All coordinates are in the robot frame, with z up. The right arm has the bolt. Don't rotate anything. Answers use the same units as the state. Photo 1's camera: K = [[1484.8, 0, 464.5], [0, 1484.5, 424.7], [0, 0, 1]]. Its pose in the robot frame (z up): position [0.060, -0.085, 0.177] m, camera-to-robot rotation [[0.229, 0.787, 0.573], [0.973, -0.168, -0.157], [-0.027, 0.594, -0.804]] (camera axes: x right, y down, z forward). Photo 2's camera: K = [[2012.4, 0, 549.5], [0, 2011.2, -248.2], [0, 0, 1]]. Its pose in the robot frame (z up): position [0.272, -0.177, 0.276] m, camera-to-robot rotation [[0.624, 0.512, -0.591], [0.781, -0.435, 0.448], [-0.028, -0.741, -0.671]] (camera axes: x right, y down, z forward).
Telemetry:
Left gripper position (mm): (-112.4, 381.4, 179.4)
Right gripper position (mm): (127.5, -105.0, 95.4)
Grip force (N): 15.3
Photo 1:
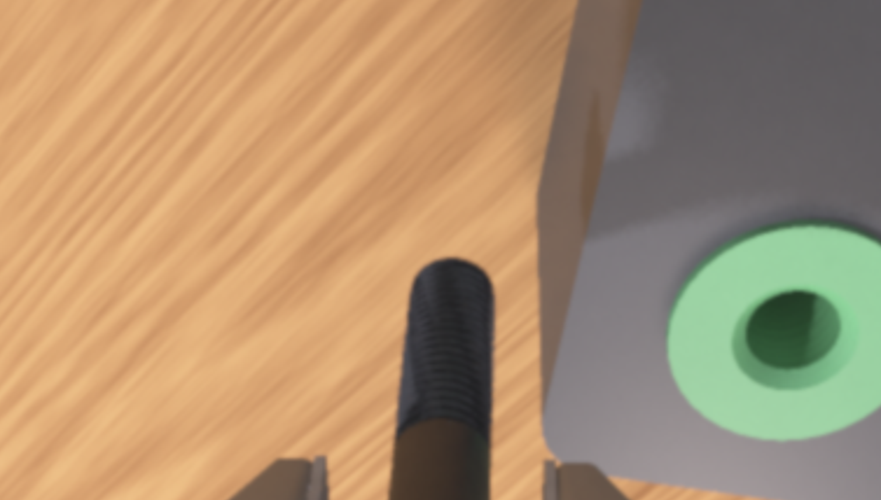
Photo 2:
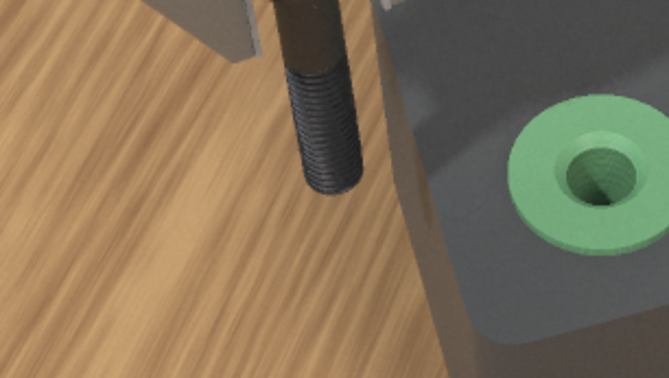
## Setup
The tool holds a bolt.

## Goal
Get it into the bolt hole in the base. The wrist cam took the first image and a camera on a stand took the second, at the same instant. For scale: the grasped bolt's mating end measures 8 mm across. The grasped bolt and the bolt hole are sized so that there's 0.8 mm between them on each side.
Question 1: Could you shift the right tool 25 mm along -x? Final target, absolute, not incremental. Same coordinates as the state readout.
(102.5, -105.0, 95.4)
